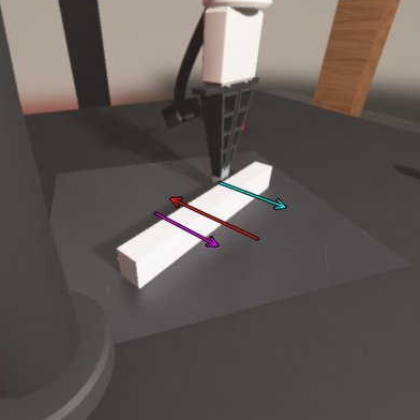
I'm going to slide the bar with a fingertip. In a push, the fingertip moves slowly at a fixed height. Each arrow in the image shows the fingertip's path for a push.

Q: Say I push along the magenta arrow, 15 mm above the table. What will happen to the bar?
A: It slides, and turns counterclockwise by about 25° (seen from above).
